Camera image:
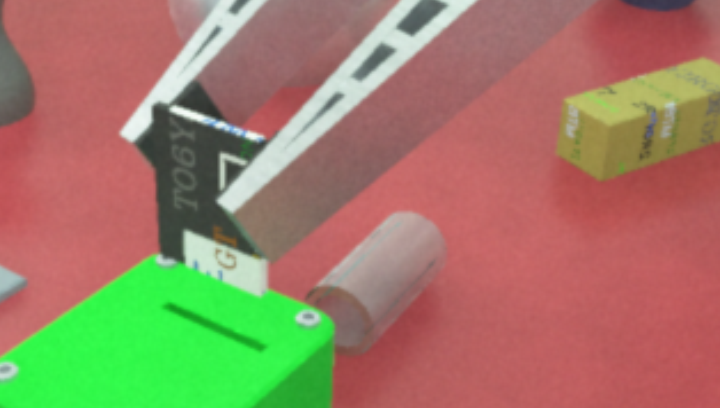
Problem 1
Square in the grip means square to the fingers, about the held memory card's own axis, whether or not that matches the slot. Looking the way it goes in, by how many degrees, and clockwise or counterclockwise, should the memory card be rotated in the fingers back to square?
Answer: It should be rotated 16.0° clockwise back to square.
